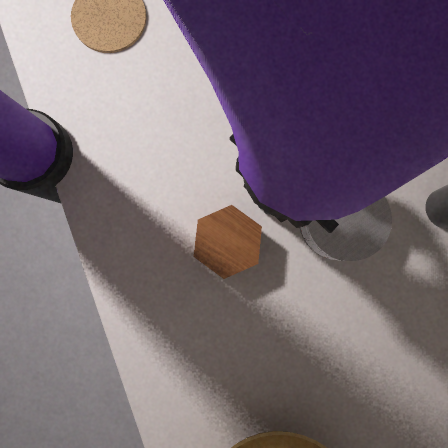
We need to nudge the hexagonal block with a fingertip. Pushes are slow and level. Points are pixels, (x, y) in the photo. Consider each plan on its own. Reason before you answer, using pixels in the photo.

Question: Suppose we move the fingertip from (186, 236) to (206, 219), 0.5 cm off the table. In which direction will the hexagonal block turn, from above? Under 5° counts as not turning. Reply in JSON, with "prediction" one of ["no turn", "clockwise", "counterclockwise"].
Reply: Center of mass: (227, 242)
Looking along the push, its line passes 3.4 cm left of the center of mass.
Pushing on the left turns it clockwise.
Answer: {"prediction": "clockwise"}

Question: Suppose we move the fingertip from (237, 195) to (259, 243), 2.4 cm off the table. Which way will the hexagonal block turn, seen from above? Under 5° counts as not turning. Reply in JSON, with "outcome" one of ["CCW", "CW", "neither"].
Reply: Center of mass: (227, 242)
Looking along the push, its line passes 2.9 cm left of the center of mass.
Pushing on the left turns it clockwise.
Answer: {"outcome": "CW"}

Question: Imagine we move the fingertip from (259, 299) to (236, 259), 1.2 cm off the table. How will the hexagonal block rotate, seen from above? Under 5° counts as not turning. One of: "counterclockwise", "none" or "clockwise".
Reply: Center of mass: (227, 242)
The line of the push goes through the center of mass.
That leaves almost no lever to turn it.
Answer: none
